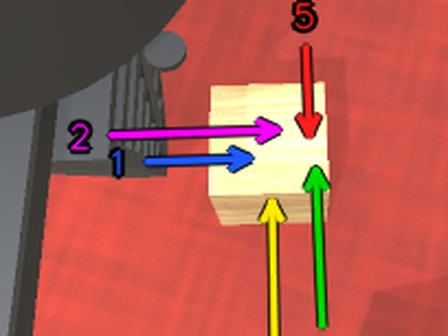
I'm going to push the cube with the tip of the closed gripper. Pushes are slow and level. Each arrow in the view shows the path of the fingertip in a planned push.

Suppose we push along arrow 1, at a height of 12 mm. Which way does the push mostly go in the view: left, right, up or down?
right

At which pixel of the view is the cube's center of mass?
(270, 156)

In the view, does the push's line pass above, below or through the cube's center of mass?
Through it

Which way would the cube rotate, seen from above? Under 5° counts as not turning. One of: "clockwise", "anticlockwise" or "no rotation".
no rotation
